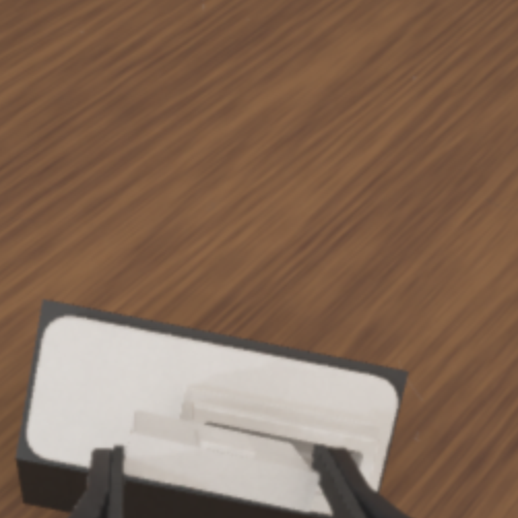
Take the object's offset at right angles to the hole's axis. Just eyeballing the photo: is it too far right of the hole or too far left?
It's too far left.
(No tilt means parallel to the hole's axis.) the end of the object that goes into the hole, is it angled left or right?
left
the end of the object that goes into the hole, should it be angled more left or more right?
right
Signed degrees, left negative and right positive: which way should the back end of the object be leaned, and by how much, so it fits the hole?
-3°
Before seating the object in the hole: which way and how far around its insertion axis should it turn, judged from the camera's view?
counterclockwise 2°
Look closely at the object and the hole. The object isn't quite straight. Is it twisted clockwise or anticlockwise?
clockwise
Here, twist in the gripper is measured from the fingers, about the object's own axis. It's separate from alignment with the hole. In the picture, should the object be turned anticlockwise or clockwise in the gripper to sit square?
anticlockwise
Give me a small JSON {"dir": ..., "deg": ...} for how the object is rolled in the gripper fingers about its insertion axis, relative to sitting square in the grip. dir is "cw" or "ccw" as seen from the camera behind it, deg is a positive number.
{"dir": "cw", "deg": 13}
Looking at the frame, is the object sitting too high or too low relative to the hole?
Too high
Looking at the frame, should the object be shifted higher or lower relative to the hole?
Lower
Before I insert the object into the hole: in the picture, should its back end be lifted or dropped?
Lifted
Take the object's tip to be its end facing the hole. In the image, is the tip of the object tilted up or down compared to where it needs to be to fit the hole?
up
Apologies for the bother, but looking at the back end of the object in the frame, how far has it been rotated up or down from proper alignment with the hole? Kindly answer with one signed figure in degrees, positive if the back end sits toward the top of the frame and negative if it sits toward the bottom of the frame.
-5°
